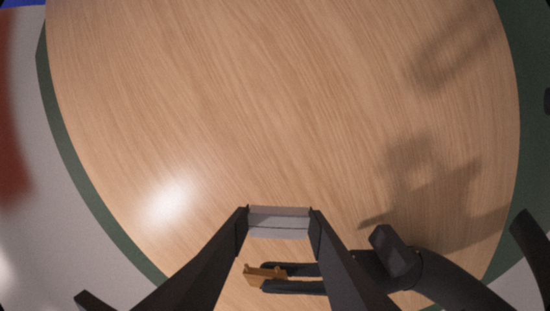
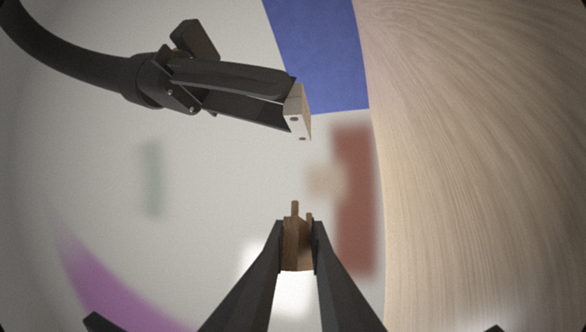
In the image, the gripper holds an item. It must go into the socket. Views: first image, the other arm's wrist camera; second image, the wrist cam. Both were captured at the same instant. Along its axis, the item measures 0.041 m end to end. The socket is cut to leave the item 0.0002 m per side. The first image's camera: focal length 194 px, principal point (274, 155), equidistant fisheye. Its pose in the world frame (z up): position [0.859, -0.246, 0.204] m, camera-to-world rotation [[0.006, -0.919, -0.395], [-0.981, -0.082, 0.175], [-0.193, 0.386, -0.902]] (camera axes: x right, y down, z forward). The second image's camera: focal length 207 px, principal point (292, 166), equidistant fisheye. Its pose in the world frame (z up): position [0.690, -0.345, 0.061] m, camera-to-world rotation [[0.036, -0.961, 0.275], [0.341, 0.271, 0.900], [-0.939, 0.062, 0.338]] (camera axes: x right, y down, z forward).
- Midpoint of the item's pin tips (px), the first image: (260, 266)

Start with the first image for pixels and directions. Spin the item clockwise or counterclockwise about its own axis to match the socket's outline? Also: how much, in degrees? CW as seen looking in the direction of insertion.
Clockwise, 8 deg

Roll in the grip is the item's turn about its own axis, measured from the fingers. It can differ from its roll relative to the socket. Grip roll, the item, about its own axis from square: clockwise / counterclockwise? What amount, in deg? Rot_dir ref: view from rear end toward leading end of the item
Counterclockwise, 19 deg
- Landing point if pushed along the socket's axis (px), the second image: (303, 138)
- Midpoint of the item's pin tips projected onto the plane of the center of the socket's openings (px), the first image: (259, 232)
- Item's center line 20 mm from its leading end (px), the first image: (265, 276)
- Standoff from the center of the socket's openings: 49 mm
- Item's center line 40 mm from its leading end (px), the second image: (301, 268)

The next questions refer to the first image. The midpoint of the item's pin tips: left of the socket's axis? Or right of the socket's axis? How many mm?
Left, 14 mm
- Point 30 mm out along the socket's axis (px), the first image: (276, 256)

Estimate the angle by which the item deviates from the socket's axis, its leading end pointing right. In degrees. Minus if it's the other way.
-12

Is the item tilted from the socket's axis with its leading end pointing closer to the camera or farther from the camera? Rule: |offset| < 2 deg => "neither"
neither

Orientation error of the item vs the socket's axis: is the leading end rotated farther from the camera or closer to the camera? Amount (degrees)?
Closer, 1 deg
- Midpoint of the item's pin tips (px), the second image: (302, 207)
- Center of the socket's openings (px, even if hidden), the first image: (278, 233)
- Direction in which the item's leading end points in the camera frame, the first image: [-0.18, -0.89, -0.41]
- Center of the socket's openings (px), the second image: (298, 130)
